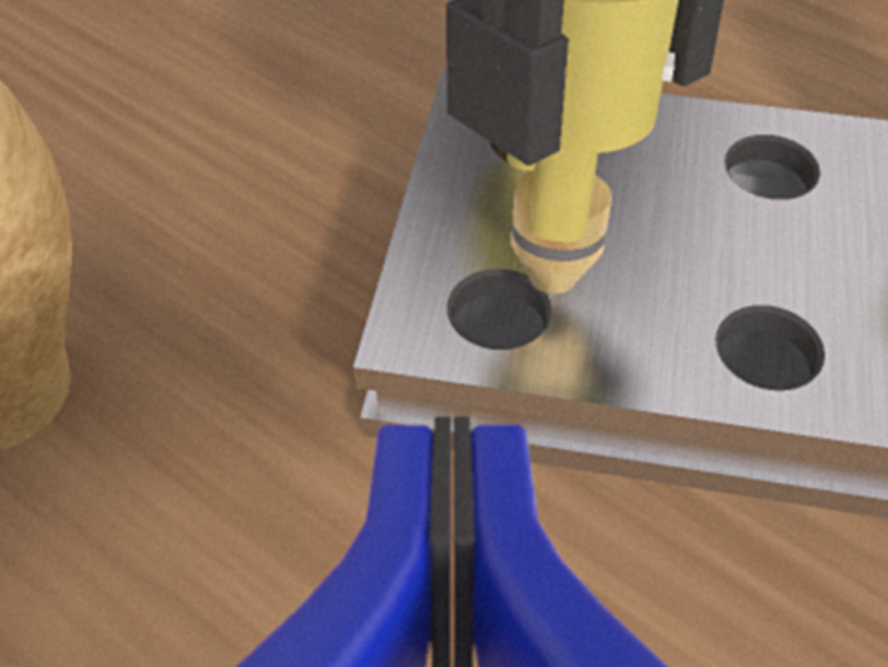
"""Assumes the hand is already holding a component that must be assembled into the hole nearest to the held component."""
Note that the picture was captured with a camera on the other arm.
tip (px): (552, 280)
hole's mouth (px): (499, 308)
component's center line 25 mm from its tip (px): (565, 176)
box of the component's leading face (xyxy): [531, 267, 573, 293]
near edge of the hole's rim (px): (495, 346)
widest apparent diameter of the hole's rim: 96 px
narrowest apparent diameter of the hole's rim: 74 px
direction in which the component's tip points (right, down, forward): [-0.03, 0.73, 0.69]
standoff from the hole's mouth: 7.0 mm
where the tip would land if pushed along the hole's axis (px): (550, 301)

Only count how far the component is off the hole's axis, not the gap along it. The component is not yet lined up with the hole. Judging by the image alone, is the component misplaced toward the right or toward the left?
Toward the right

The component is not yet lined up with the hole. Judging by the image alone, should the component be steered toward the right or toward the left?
Toward the left

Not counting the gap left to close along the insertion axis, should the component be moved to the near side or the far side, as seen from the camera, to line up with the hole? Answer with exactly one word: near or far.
near

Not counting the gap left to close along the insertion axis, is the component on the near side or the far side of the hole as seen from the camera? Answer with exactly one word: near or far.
far

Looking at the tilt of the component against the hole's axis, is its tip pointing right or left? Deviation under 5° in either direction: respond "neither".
neither

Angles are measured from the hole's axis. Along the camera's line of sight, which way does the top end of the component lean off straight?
Away from the camera
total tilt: 11°
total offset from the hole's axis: 10.9 mm
